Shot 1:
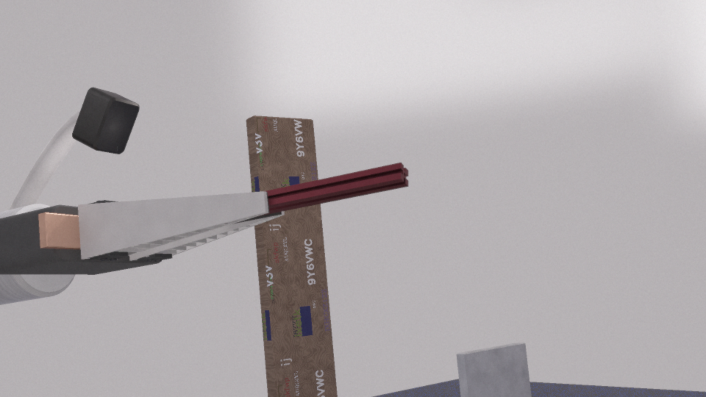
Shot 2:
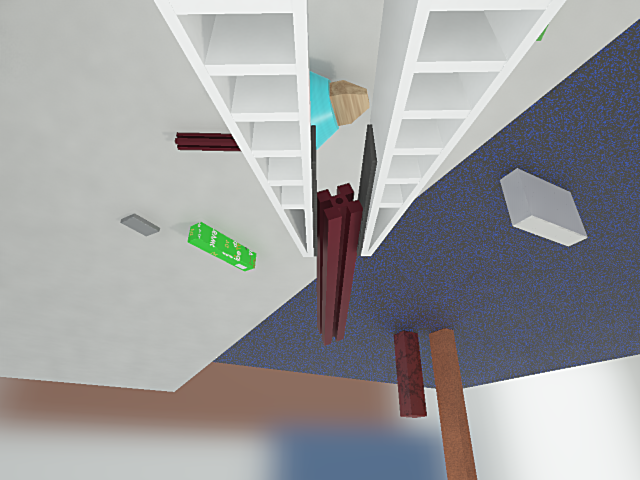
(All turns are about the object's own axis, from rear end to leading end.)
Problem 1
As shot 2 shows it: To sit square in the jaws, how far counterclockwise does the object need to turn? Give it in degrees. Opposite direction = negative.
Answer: -19
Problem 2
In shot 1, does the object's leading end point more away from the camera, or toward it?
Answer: toward
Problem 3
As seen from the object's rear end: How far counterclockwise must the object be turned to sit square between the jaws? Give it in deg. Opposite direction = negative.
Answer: -19
